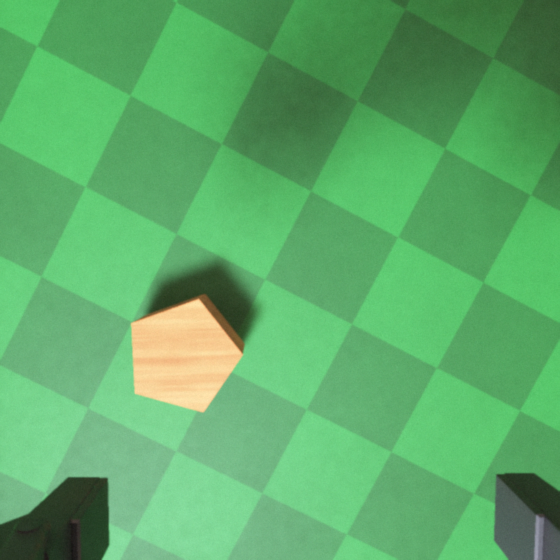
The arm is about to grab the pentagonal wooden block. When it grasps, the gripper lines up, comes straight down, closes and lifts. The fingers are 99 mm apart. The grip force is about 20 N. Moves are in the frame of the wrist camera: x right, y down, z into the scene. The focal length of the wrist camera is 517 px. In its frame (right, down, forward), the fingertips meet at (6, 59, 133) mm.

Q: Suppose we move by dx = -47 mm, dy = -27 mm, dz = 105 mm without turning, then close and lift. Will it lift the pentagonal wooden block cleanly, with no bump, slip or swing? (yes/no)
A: yes

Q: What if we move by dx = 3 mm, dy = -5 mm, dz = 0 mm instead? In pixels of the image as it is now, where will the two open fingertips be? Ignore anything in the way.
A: (120, 492) and (504, 488)
